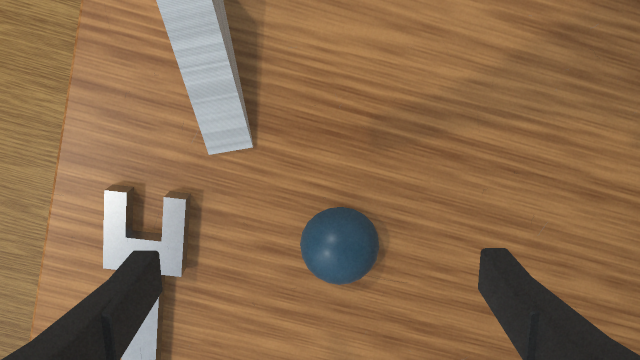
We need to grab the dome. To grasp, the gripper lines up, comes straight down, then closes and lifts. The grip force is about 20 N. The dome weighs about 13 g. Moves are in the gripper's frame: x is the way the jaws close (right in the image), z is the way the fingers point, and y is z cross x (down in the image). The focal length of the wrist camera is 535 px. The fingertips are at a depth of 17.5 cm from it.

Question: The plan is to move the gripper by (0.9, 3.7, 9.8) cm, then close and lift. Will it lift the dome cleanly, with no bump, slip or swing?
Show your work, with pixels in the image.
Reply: Open fingertips: (238, 257) and (437, 256)
Their height above the table: 1.6 cm
Way in: clear.
The fingers overlap it by 0.6 cm from their tips.
They meet a corner or a slope.
That's too steep for friction to hold.
Answer: No

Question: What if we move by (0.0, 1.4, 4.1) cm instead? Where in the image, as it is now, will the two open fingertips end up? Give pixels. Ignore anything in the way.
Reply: (192, 260) and (447, 258)

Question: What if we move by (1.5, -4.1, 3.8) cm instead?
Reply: (221, 128) and (497, 126)

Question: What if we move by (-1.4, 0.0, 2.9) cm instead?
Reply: (146, 239) and (420, 238)

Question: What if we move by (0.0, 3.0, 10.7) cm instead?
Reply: (222, 238) and (417, 237)

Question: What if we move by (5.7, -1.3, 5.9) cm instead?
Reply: (331, 184) and (574, 182)

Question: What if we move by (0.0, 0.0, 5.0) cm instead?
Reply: (195, 220) and (444, 219)

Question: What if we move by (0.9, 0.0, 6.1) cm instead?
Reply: (222, 212) and (459, 211)

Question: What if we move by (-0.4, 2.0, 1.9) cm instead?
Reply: (169, 298) and (449, 296)
